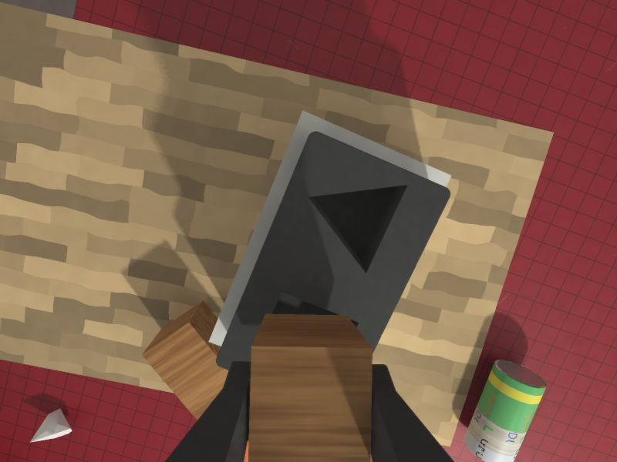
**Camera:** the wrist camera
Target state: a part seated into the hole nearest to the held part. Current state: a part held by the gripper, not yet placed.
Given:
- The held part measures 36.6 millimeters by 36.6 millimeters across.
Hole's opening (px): (304, 343)
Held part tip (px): (305, 355)
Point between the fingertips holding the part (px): (308, 383)
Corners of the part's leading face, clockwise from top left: (265, 313), (346, 315), (345, 397), (263, 396)
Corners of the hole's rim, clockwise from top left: (281, 292), (358, 322), (325, 391), (250, 363)
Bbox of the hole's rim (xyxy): [250, 292, 358, 391]
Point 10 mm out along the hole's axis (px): (304, 353)
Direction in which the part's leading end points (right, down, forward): [-0.03, 0.04, 1.00]
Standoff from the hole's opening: 14.6 mm
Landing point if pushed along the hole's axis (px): (305, 340)
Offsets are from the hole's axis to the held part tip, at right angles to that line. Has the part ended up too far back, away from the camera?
No
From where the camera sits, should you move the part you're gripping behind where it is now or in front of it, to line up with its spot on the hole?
Behind
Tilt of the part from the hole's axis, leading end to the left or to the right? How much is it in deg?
Left, 1°
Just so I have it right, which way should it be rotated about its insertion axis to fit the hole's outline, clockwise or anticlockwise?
Clockwise
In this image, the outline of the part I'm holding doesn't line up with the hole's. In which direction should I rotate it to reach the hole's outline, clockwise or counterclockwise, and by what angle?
Clockwise, 21°.
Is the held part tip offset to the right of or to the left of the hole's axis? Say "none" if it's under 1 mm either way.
none
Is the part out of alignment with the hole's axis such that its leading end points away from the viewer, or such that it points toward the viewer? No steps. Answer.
Away
